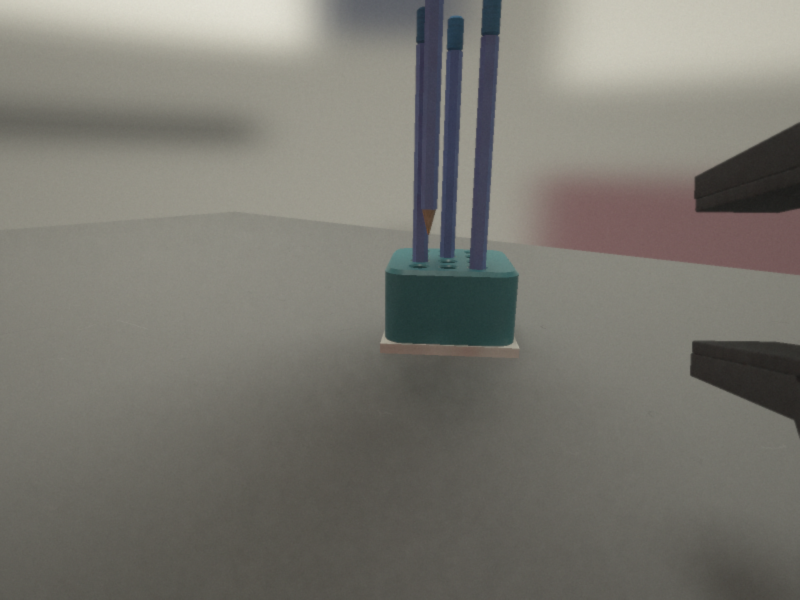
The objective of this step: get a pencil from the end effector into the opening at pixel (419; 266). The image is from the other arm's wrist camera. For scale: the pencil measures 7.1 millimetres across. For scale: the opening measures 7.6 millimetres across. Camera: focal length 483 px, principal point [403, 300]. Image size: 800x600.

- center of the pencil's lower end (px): [428, 234]
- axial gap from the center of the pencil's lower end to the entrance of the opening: 13.5 mm
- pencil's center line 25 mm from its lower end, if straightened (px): [429, 175]
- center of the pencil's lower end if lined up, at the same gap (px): [419, 235]
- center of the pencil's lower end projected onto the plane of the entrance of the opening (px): [427, 265]
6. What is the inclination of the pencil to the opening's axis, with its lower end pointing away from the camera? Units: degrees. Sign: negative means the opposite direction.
0
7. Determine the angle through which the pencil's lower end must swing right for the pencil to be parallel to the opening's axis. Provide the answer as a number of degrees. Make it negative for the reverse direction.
0
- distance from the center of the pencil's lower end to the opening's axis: 4.5 mm
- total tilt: 0°
